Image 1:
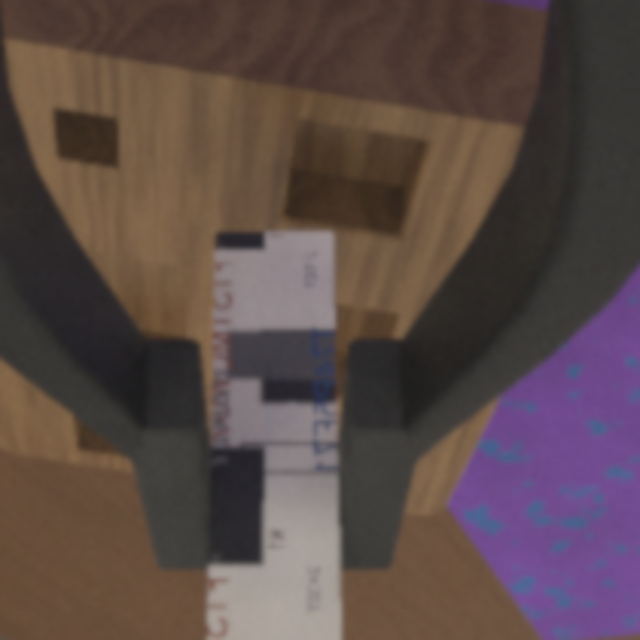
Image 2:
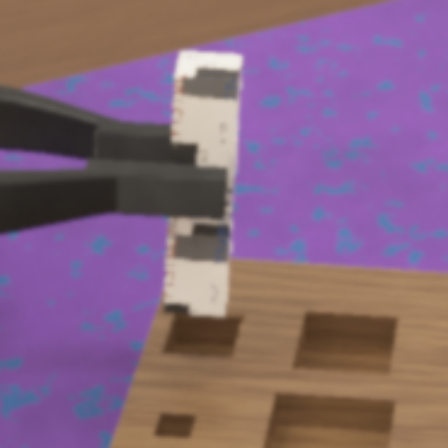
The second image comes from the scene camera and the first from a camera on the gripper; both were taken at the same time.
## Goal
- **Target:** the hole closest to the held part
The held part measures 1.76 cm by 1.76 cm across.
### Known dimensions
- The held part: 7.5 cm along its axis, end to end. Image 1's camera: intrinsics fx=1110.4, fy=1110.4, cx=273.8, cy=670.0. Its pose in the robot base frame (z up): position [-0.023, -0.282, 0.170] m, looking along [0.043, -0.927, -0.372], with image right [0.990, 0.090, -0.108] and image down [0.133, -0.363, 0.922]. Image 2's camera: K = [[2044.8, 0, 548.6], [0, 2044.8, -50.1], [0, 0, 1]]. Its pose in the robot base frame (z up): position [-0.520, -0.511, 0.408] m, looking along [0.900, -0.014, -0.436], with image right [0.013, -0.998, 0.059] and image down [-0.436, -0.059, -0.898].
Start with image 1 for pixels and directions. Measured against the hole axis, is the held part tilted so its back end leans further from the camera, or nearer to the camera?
Further

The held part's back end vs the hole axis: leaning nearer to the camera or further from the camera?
Further

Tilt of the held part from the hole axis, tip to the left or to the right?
Left

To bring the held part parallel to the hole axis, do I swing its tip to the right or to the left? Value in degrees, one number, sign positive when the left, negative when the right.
-6
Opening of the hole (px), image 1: x=351, y=183

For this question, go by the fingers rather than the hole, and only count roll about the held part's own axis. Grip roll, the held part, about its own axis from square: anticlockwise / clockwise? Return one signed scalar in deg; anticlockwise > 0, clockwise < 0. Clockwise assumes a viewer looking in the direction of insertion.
0
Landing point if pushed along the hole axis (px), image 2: x=197, y=354
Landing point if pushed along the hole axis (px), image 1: x=287, y=174
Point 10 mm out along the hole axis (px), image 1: x=346, y=230
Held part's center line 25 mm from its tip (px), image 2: x=200, y=224
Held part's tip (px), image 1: x=274, y=269

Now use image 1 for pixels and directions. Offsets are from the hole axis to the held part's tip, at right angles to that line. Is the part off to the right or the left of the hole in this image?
The left
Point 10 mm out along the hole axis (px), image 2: x=202, y=305
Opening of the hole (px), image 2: x=202, y=333
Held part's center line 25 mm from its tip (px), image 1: x=274, y=407
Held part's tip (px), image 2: x=196, y=299

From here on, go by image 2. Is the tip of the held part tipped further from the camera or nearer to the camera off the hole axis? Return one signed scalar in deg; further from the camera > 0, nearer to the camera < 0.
-6

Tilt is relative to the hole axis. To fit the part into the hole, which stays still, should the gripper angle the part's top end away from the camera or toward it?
Angle the top end 6 degrees toward the camera.
